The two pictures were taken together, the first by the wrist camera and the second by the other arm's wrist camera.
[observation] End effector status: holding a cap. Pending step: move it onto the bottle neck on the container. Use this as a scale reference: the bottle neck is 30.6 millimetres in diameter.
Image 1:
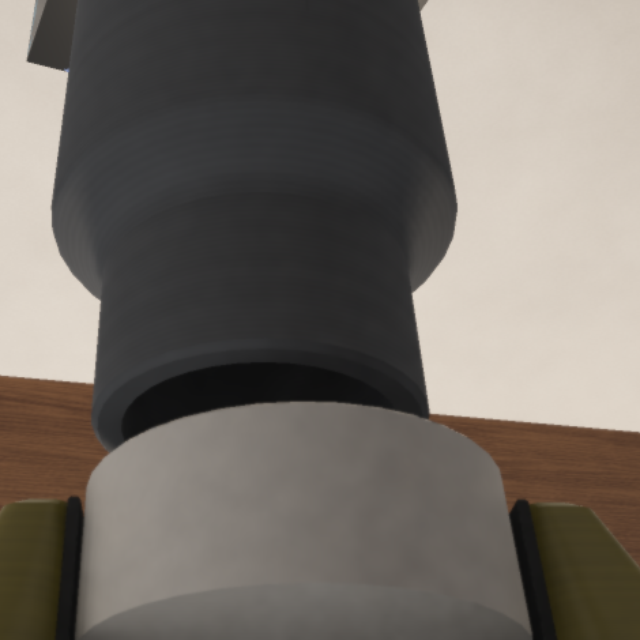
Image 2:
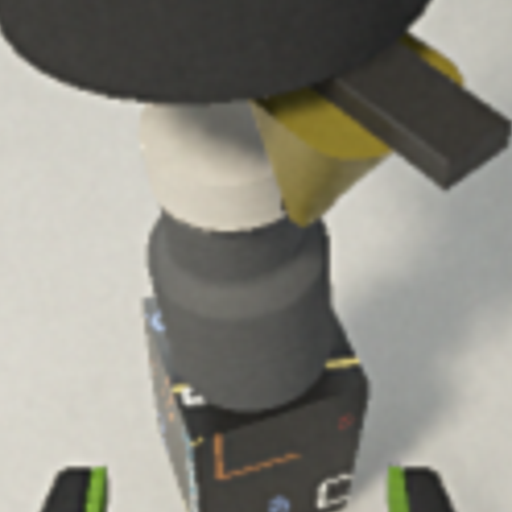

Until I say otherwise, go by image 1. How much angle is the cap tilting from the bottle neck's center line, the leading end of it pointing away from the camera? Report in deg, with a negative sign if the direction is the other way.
0
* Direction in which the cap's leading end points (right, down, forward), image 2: [0.08, 0.56, 0.83]
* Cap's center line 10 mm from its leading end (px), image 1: (298,620)
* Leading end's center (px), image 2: (234,164)
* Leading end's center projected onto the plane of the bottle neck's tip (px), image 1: (288,429)
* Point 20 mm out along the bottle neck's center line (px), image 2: (217,110)
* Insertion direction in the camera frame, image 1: [0.01, -0.74, 0.67]
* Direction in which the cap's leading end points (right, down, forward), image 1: [0.01, -0.74, 0.67]
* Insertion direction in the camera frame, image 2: [0.08, 0.56, 0.83]
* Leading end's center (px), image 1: (291,497)
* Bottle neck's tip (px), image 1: (259,431)
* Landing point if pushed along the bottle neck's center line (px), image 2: (236,184)
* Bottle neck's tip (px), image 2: (227,179)
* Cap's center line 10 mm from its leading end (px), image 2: (229,130)
